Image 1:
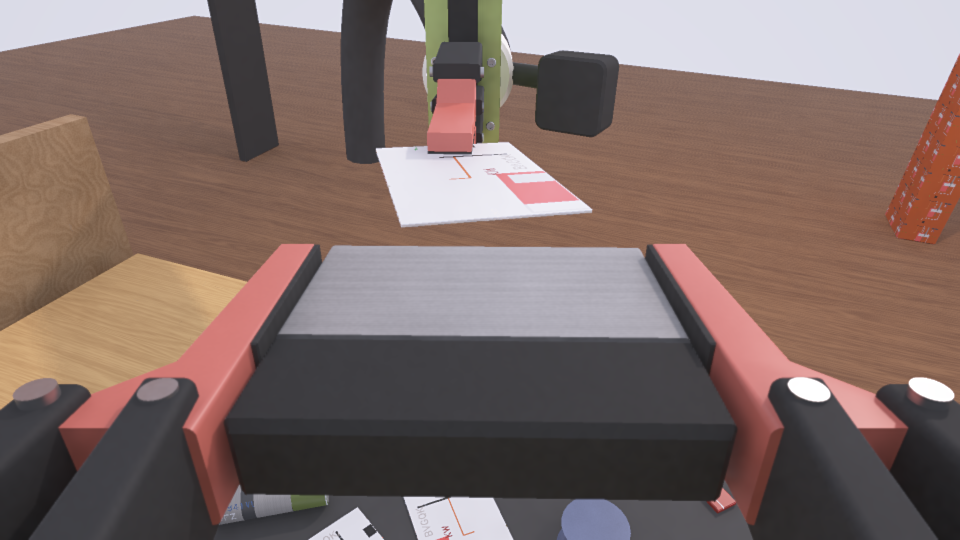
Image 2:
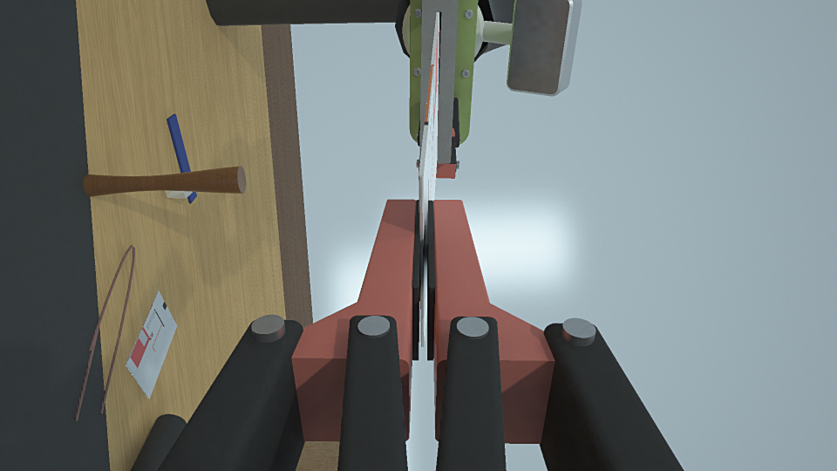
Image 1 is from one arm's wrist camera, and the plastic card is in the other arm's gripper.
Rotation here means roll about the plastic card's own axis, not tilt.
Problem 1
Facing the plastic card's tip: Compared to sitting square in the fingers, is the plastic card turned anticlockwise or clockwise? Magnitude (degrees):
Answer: 1° clockwise
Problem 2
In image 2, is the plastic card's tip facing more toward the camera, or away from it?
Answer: Away
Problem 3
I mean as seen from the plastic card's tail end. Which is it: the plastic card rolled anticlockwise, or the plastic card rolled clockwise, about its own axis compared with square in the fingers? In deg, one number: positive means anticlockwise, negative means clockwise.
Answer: 1
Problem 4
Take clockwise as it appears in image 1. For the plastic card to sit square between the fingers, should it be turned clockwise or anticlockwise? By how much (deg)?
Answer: 1° anticlockwise
